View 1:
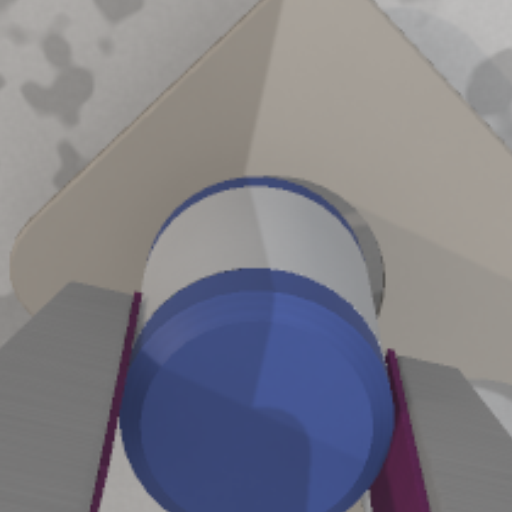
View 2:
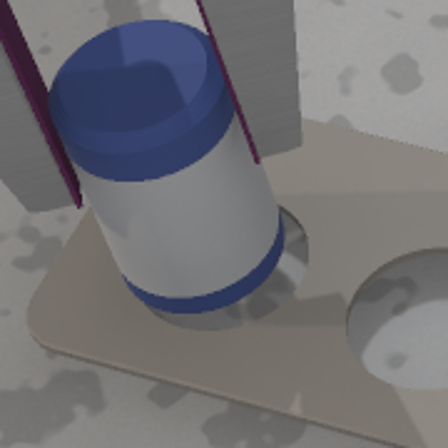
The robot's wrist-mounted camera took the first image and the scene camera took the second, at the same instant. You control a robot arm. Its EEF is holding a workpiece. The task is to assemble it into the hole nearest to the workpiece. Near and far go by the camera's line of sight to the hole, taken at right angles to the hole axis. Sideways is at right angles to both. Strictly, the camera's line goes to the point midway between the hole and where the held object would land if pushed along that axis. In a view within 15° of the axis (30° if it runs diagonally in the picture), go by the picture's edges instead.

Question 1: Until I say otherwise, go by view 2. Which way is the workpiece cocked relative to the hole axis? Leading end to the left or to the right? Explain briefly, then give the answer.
Leading end at (206, 255)
30 mm back along its center line: (152, 123)
If it were straight, that would be at (165, 121)
The difference has a component of 13.4 px to the left
At about 7.4 px/mm, that's 13.4 / 7.4 = 1.8 mm
Its rear end leans asin(1.8 / 30) = 3° that way, so its leading end points to the right
So: right

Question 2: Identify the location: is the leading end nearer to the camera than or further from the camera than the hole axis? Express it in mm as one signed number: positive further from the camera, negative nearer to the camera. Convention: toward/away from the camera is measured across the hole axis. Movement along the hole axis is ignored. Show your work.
View 2: leading end at (206, 255), hole at (221, 261)
View 1: leading end at (255, 277), hole at (270, 285)
Let g be the gap along the axis, d the offset away from view 2's camera, and s the offset to the right in view 2
s ≈ -1.9 mm
In view 2 it looks 1.4 mm out along the axis: 0.65 g + 0.76 d = 1.4
In view 1 it looks -1.3 mm out along the axis: 0.36 g - 0.89 d + 0.29 s = -1.3
Solving: g = 0.8 mm, d = 1.2 mm
So: 1.2
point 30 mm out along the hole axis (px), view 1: (292, 399)
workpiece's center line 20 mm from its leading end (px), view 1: (256, 344)
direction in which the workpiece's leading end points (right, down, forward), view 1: [0.00, -0.33, 0.94]
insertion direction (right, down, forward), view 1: [-0.06, -0.35, 0.94]
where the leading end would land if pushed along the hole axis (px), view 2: (207, 259)
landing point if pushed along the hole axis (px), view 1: (255, 274)

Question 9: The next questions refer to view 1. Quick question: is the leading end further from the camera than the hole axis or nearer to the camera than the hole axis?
nearer

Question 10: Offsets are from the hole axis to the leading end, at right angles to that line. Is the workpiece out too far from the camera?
No
